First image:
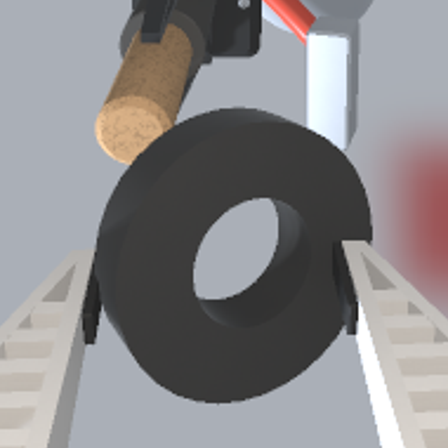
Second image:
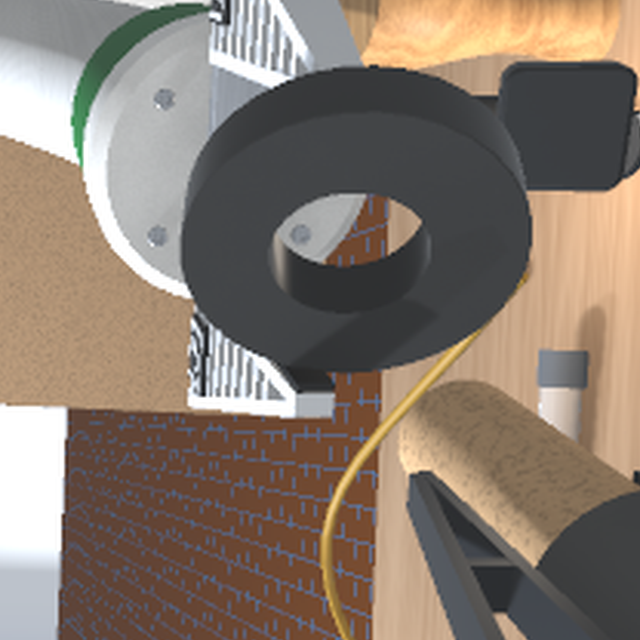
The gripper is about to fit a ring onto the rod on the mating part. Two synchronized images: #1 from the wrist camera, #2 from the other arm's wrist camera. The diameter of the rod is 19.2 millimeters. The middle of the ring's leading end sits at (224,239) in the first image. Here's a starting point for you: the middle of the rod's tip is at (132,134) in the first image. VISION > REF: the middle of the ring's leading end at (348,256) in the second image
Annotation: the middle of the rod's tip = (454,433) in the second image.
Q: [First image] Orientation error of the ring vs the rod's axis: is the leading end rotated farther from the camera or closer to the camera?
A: farther
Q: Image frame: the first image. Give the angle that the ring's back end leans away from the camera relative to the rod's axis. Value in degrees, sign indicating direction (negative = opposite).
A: -19
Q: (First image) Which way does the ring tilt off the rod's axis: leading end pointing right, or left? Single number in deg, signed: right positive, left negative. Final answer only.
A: -26
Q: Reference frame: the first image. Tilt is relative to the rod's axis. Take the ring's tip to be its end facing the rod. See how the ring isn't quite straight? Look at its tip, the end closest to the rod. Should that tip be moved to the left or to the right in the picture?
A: Right
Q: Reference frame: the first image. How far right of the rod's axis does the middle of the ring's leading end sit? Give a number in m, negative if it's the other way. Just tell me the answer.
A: 0.026
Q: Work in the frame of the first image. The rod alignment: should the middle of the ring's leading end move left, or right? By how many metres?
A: left, 0.026 m
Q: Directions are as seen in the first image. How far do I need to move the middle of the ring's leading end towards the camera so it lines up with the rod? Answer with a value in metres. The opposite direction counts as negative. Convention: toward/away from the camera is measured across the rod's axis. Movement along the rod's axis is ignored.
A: 0.006
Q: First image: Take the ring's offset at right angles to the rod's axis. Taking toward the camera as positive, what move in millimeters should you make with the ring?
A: 6 mm
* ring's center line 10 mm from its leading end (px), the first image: (246,256)
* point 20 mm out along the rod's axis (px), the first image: (117,177)
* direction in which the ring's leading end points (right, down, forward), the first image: [-0.45, -0.11, 0.88]
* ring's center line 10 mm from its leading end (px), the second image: (347,220)
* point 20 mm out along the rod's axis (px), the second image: (412,397)
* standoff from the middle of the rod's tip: 0.027 m
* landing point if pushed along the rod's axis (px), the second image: (398,286)
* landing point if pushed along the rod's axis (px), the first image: (230,175)
